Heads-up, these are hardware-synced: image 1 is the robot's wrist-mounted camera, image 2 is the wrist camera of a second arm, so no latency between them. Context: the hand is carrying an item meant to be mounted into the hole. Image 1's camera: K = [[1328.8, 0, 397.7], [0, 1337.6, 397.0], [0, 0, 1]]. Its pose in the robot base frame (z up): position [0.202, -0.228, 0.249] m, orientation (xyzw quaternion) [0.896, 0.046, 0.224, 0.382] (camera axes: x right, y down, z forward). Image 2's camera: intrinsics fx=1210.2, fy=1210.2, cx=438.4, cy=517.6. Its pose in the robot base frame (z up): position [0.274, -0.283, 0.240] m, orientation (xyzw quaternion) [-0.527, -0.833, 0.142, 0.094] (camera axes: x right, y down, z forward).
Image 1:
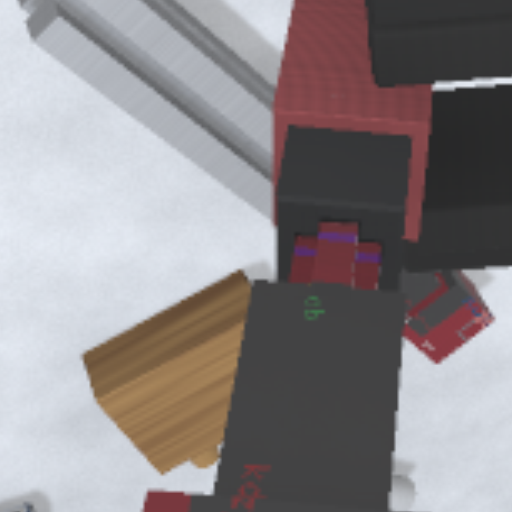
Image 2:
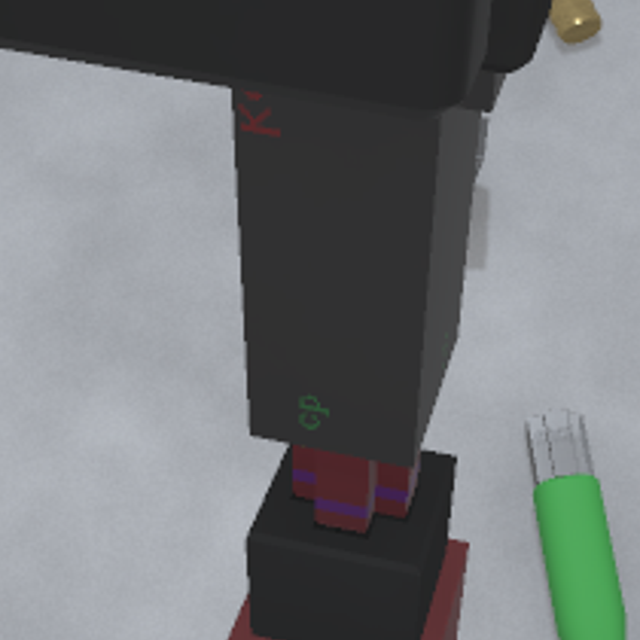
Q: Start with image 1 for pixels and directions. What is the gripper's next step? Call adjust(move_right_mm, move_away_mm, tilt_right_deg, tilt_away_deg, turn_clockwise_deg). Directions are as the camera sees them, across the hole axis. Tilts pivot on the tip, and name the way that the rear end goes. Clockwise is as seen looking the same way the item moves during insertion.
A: adjust(0.0, 0.0, 0, 0, 0)
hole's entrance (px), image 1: (338,252)
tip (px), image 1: (338,253)
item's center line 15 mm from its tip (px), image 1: (322,377)
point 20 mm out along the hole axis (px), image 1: (316,422)
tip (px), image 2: (355,490)
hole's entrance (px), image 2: (355,491)
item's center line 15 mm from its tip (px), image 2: (362,305)
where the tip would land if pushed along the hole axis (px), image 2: (355,491)
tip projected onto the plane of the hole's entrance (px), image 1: (338,252)
